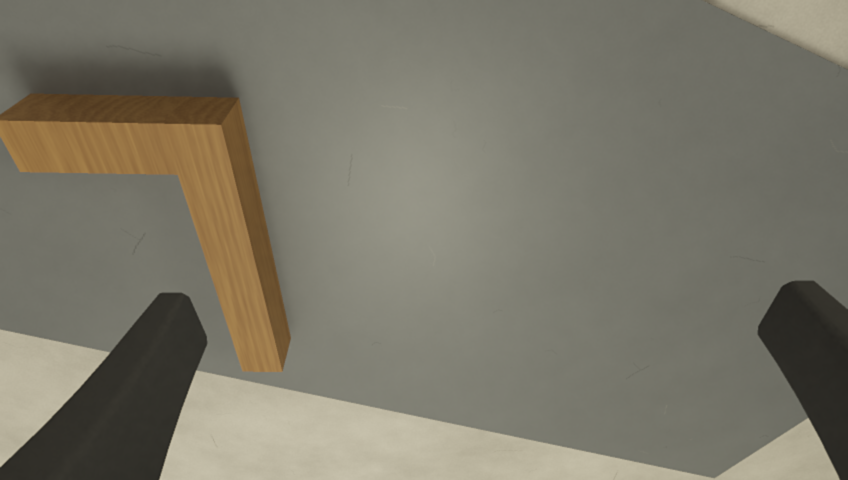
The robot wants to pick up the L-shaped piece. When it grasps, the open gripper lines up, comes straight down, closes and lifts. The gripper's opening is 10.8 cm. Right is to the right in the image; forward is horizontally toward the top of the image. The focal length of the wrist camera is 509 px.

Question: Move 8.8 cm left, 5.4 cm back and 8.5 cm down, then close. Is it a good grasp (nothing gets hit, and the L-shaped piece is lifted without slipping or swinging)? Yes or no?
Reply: No

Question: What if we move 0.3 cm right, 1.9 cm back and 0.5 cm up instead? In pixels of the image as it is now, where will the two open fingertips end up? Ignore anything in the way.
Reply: (231, 399) and (757, 390)

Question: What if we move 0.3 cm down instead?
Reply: (203, 307) and (762, 296)
